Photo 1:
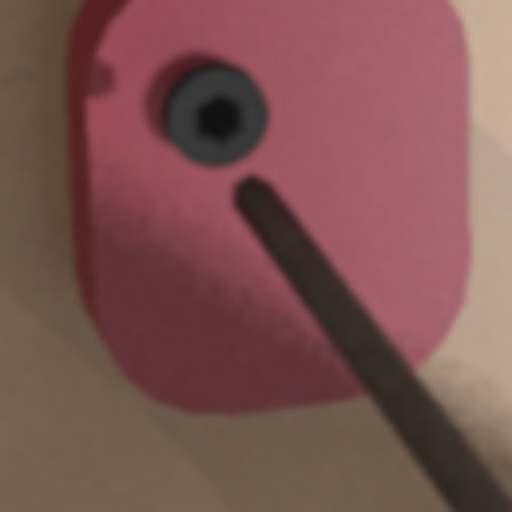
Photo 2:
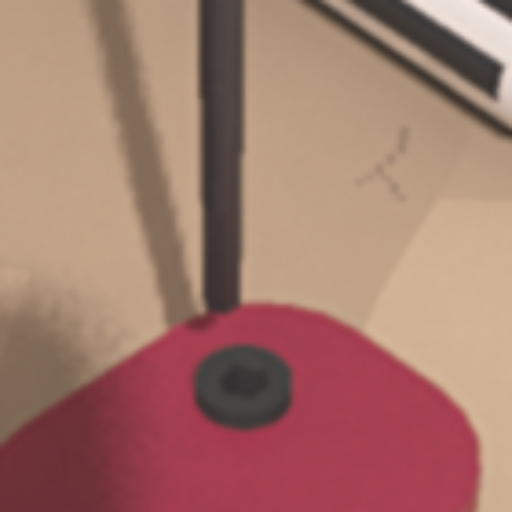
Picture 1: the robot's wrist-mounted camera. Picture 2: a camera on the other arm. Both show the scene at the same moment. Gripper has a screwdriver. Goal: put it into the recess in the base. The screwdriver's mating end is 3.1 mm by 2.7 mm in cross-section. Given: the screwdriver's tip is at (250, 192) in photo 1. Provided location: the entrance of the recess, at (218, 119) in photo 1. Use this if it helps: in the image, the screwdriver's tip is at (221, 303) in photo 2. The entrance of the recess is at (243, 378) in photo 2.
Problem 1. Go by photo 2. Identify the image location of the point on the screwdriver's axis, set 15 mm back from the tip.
(221, 144)
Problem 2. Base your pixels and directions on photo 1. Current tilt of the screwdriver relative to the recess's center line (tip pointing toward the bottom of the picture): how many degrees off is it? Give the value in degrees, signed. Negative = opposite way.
0
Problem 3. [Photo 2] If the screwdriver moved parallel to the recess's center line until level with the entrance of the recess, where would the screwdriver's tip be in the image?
(221, 390)
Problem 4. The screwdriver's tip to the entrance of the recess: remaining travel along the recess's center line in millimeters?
9.0 mm
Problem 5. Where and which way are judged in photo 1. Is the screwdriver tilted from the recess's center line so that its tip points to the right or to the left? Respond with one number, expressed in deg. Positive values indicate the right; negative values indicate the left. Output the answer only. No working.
0
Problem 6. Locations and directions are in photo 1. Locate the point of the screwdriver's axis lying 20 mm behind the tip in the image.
(335, 307)
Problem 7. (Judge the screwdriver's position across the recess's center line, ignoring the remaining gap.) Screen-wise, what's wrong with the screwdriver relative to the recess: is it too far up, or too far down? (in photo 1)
It's too far down on the screen.
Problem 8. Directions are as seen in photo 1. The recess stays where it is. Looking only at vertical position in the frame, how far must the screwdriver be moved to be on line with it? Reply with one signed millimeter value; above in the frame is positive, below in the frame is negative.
+2.1 mm
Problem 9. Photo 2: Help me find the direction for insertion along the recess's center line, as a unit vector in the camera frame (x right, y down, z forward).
[0.07, 0.75, 0.66]
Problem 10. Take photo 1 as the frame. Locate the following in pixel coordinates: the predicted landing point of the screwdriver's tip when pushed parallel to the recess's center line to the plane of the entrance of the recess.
(217, 147)
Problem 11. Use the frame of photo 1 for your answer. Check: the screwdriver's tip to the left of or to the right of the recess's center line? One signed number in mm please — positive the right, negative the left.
-0.1
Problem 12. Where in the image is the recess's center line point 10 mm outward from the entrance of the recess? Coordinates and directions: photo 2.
(244, 280)
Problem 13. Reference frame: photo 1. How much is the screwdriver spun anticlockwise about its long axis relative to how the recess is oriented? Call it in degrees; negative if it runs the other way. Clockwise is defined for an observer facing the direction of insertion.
-1
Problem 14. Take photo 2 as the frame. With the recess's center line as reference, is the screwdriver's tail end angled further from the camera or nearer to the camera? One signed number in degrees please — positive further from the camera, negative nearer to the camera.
0
